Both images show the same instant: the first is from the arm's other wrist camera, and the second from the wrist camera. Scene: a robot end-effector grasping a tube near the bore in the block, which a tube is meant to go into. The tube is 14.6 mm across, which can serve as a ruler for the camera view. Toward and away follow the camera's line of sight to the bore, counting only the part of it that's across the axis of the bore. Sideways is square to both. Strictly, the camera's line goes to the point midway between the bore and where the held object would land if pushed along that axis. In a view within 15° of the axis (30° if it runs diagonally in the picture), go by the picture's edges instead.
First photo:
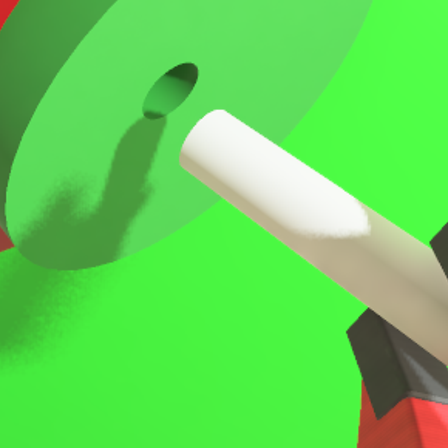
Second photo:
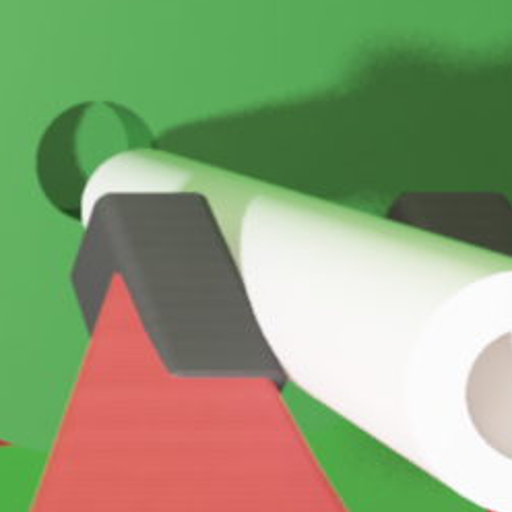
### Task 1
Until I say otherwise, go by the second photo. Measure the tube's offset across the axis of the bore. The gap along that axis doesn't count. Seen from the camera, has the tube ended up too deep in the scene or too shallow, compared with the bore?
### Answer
Too deep
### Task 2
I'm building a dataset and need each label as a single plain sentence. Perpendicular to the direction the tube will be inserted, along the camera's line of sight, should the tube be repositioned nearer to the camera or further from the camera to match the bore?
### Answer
It should be repositioned nearer to the camera.
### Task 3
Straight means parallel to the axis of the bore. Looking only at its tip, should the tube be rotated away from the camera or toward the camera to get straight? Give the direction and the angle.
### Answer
Toward the camera, 8°
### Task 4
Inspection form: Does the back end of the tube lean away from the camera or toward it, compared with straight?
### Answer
The back end leans 8° toward the camera.
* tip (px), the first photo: [203, 139]
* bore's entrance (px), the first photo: [170, 91]
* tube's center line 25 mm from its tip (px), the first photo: [301, 208]
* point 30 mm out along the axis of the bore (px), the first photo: [265, 182]
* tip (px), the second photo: [146, 210]
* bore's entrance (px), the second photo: [97, 162]
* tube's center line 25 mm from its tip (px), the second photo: [207, 239]
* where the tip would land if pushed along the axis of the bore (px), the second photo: [100, 189]
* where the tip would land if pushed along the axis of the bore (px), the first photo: [158, 95]
